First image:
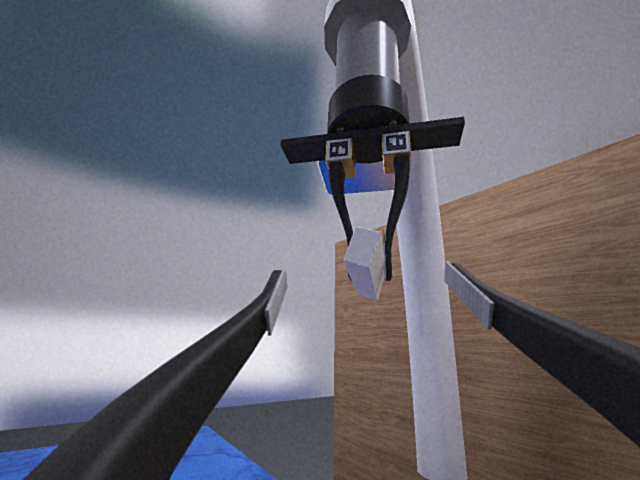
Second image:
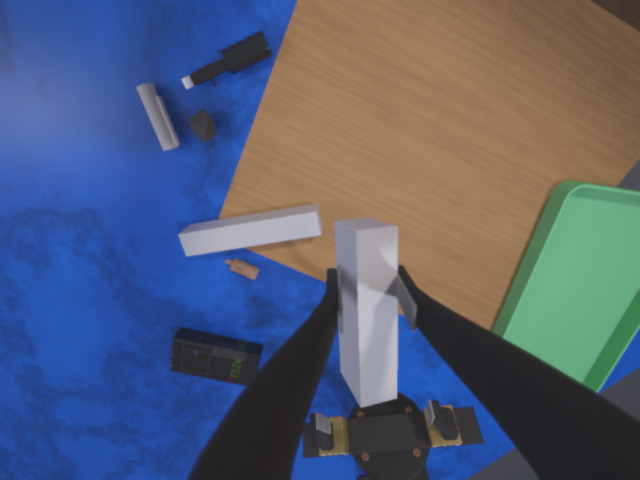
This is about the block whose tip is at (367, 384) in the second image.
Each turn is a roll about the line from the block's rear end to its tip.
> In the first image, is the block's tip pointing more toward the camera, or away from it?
Toward

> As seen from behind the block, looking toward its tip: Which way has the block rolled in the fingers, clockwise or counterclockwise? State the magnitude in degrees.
Counterclockwise, 18 degrees

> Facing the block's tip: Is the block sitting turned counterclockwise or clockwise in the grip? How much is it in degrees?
Clockwise, 18 degrees
